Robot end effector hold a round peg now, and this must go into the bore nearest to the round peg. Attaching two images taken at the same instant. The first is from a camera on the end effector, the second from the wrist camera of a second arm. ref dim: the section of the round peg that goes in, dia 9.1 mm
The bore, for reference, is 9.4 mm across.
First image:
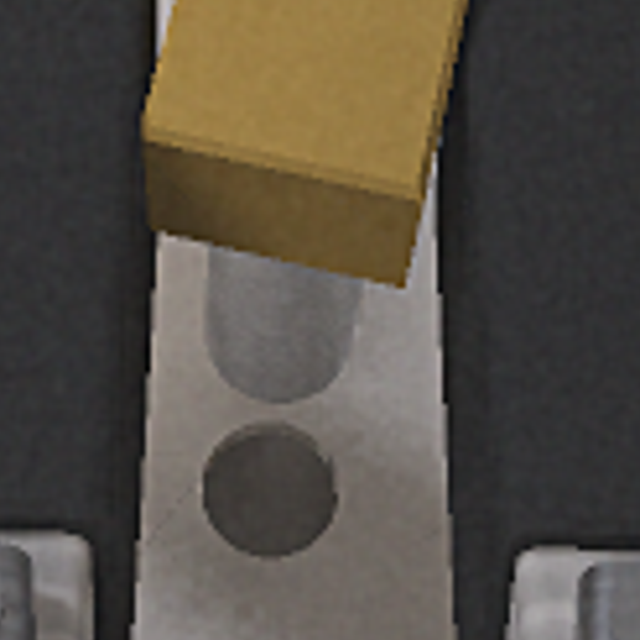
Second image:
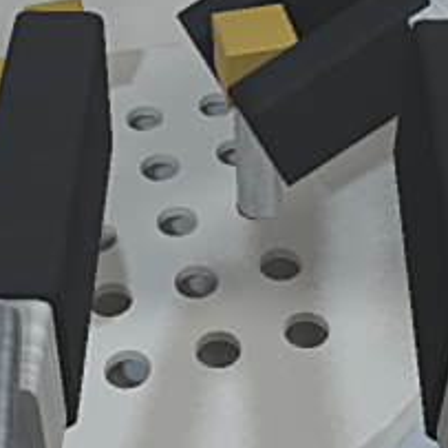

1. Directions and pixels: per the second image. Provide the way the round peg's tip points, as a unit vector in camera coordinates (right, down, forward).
[0.05, 0.81, 0.58]

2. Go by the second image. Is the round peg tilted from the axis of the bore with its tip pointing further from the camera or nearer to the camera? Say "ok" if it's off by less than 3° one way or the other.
ok

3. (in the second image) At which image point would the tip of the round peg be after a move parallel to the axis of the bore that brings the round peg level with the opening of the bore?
(260, 270)

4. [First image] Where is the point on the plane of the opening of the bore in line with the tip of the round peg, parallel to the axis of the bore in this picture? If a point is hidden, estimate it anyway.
(273, 424)

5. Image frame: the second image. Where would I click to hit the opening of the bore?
(280, 264)

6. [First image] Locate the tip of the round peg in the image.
(277, 338)

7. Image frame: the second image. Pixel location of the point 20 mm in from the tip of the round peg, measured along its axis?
(257, 131)

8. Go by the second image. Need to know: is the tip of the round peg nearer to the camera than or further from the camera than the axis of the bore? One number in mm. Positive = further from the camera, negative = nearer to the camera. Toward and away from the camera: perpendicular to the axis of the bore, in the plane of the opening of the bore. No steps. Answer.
-1.7

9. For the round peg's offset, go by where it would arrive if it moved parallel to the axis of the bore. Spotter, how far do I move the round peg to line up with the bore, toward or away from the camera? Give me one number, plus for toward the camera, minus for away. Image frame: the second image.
-1.7 mm

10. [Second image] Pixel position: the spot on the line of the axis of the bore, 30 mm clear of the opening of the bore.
(280, 159)

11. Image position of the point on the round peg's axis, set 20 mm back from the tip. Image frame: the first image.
(290, 223)

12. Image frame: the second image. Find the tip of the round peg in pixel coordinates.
(259, 207)

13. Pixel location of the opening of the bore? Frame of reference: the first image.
(270, 489)

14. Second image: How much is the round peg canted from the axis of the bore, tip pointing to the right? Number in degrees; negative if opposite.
1

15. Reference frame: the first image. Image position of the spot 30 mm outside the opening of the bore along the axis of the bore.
(276, 350)

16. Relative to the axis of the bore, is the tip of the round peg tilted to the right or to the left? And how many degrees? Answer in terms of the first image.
1° left
